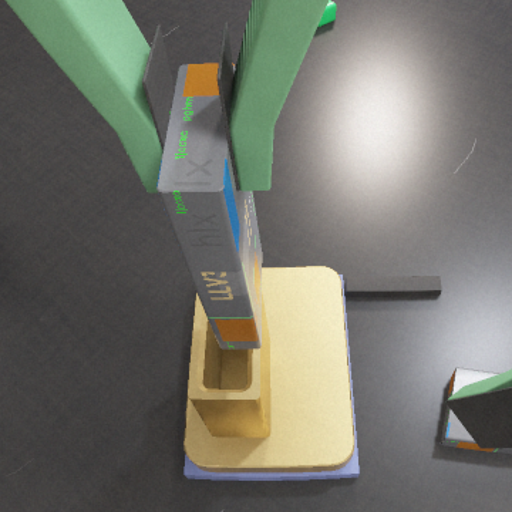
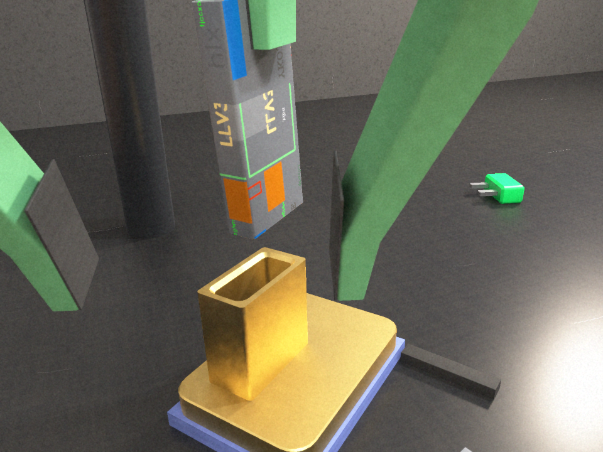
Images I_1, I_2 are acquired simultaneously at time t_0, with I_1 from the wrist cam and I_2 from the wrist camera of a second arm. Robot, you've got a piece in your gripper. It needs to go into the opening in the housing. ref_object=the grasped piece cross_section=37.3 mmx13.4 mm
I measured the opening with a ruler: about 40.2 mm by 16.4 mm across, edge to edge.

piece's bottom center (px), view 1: [241, 297]
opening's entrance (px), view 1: [226, 339]
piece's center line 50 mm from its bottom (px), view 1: [220, 215]
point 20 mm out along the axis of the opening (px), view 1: [218, 314]
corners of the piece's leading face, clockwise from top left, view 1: [224, 250], [262, 249], [261, 349], [219, 349]
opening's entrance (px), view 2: [254, 274]
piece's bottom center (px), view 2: [267, 217]
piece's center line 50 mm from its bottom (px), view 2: [253, 99]
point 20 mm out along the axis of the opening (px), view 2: [251, 234]
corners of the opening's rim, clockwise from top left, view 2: [211, 289], [265, 252], [293, 260], [240, 299]
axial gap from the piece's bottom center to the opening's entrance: 30.3 mm
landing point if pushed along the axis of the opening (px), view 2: [271, 278]
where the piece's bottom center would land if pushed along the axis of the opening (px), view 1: [250, 337]

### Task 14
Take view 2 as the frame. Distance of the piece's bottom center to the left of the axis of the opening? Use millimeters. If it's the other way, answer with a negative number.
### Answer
-7.7

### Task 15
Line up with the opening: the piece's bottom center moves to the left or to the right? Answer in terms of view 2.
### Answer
left

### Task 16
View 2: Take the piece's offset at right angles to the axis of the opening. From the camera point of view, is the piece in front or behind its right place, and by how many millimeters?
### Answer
In front, 5.3 mm

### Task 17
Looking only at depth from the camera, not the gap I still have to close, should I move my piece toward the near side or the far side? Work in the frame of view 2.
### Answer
Toward the far side.

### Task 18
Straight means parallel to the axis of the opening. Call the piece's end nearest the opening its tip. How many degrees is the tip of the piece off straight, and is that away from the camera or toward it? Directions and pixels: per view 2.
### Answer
4.0°, away from the camera
